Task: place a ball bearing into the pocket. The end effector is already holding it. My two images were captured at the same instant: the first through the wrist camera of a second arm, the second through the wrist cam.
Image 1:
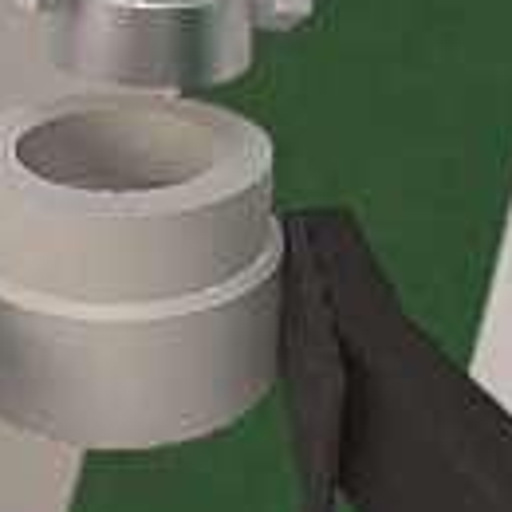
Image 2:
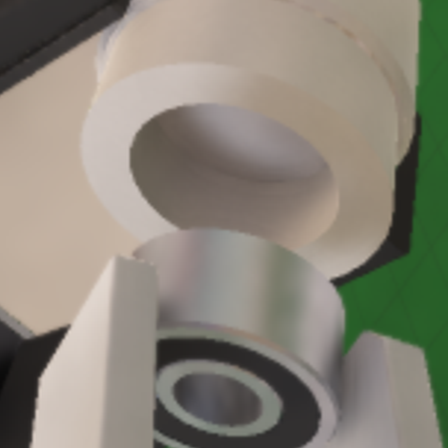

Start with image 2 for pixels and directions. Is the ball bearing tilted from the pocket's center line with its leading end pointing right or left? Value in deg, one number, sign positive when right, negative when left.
-3
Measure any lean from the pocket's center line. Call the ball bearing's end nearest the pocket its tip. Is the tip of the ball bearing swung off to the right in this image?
No.
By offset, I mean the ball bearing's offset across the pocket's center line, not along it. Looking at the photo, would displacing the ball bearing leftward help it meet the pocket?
Yes
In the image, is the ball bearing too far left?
No
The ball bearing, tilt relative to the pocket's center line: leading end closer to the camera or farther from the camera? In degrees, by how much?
1° closer
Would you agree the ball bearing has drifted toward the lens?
No
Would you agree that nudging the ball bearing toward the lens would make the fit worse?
No
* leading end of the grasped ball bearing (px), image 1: (147, 53)
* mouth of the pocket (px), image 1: (118, 147)
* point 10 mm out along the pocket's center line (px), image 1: (118, 47)
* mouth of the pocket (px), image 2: (231, 181)
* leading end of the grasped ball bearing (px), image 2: (231, 301)
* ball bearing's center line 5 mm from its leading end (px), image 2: (222, 365)
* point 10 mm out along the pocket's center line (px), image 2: (208, 288)
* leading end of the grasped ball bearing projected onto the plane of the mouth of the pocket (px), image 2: (251, 199)
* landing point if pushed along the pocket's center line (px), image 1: (146, 148)
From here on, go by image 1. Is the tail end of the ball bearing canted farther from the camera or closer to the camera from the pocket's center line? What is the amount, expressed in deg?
1° farther
